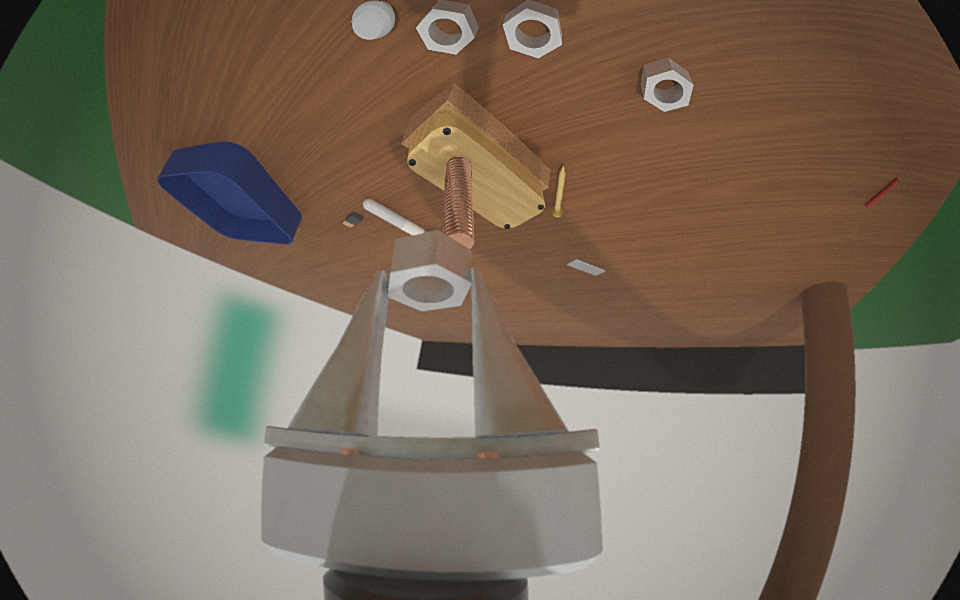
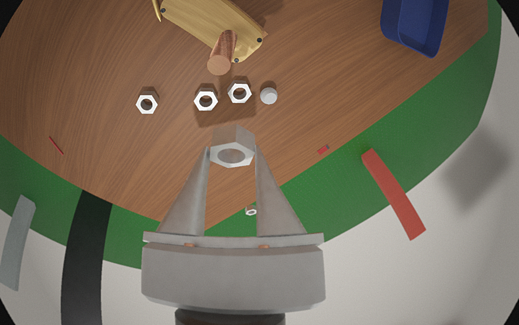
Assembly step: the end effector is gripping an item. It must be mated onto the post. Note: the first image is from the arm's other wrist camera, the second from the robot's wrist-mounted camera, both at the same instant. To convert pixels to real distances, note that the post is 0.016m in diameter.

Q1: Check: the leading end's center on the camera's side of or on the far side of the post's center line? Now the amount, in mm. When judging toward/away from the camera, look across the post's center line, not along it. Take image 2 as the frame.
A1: 31.6 mm to the far side

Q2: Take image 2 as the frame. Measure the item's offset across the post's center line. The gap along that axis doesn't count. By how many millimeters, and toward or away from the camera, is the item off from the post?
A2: 31.6 mm away from the camera.

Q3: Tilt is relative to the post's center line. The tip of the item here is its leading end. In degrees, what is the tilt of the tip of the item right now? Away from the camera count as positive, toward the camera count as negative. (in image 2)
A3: -2°

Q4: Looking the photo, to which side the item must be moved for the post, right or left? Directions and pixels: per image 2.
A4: Left

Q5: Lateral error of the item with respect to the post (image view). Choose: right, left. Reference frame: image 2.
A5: Right

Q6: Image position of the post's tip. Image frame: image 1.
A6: (458, 243)

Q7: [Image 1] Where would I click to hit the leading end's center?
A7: (430, 257)

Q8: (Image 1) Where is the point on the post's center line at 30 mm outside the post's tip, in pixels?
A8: (458, 298)

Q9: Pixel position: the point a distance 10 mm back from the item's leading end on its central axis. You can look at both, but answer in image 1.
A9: (428, 281)

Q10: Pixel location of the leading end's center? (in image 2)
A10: (232, 138)

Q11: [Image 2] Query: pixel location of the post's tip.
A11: (218, 65)

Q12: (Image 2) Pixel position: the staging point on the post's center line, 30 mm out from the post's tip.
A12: (209, 92)

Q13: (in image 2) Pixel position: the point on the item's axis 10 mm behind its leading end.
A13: (231, 151)

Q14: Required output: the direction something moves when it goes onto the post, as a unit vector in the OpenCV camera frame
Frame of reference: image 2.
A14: [-0.02, -0.86, 0.51]

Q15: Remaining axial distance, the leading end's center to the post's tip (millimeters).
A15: 32.1 mm

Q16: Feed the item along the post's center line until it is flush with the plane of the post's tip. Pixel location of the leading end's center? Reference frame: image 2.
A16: (235, 106)

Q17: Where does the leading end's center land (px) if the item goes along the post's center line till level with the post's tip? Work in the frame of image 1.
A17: (434, 192)

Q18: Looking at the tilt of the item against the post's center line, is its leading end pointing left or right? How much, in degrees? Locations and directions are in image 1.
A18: 1° right
